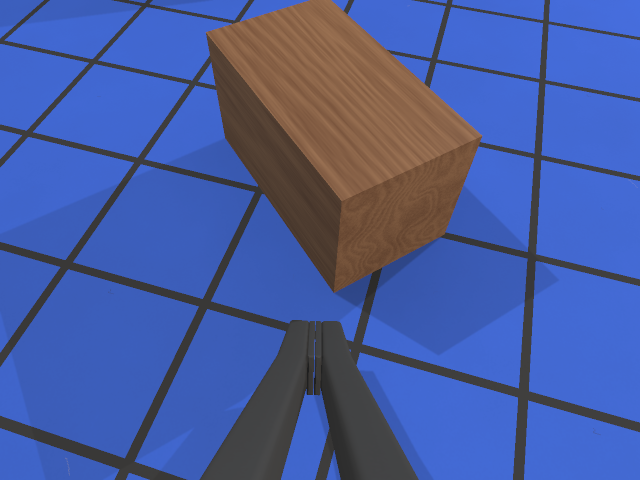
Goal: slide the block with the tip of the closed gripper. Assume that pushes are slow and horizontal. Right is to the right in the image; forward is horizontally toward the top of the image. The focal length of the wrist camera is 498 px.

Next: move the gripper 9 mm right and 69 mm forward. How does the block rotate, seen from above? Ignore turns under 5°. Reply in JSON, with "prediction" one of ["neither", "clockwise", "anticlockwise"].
{"prediction": "anticlockwise"}

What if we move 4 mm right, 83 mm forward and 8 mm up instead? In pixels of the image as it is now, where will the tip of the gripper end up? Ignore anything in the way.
(327, 138)
